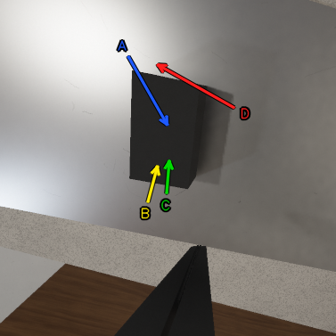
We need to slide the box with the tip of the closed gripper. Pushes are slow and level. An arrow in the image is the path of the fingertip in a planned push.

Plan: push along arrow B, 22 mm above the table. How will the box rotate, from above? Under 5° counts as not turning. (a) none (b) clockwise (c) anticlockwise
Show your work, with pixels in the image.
The push goes from [147, 201] to [157, 166].
In the image, it goes mostly up.
The center of mass is at [168, 131].
The push's line passes through the center of mass.
Pushing up, through the center of mass, slides it with almost no turn.
Answer: a
